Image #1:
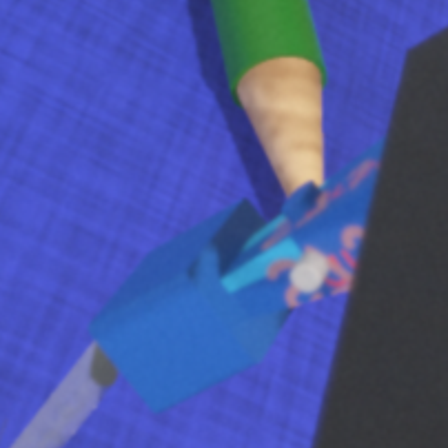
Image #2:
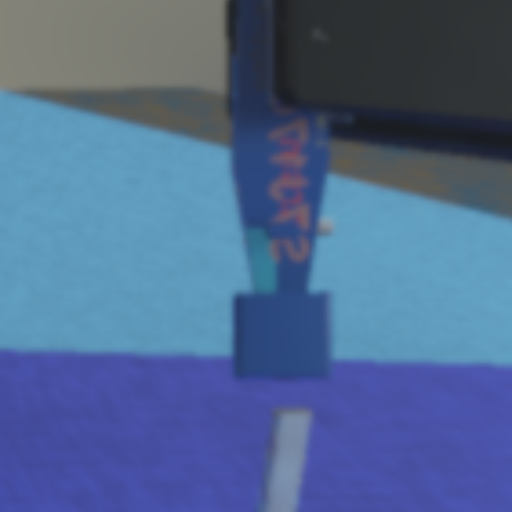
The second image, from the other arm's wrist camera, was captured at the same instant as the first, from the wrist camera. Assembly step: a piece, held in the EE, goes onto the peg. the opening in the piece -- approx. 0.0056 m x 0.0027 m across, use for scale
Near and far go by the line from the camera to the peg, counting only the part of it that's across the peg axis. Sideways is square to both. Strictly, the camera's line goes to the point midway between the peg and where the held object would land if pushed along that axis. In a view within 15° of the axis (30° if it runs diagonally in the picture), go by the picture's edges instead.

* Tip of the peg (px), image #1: (107, 358)
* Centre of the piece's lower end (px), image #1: (152, 330)
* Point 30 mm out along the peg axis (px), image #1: (290, 128)
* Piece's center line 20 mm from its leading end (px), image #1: (347, 225)
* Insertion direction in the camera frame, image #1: [-0.54, 0.63, 0.55]
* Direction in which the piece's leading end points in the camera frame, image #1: [-0.79, 0.46, 0.40]
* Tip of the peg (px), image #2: (292, 411)
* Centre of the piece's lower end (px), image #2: (281, 378)
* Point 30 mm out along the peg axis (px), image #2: (329, 174)
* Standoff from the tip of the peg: 3.7 mm
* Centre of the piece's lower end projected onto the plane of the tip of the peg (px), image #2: (277, 406)
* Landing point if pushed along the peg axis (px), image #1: (132, 355)

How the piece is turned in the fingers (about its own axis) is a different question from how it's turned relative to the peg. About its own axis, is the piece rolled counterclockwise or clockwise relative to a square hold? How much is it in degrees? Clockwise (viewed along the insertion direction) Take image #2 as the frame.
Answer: Clockwise, 22°

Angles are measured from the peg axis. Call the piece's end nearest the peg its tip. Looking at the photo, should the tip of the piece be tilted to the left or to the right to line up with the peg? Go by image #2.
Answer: To the left.

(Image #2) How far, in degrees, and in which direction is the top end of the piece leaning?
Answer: 9° to the left

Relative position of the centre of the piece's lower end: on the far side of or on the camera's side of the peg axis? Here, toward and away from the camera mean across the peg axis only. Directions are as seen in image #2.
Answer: Far side

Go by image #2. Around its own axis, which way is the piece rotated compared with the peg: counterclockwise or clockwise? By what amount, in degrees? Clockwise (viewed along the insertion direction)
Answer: Clockwise, 22°

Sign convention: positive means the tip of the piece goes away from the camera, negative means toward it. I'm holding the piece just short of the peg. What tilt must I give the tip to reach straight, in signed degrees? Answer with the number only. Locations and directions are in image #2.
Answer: 17

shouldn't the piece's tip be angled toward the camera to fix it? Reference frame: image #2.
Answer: no

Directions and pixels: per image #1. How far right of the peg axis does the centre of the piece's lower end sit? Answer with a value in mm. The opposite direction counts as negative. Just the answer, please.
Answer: 1.4
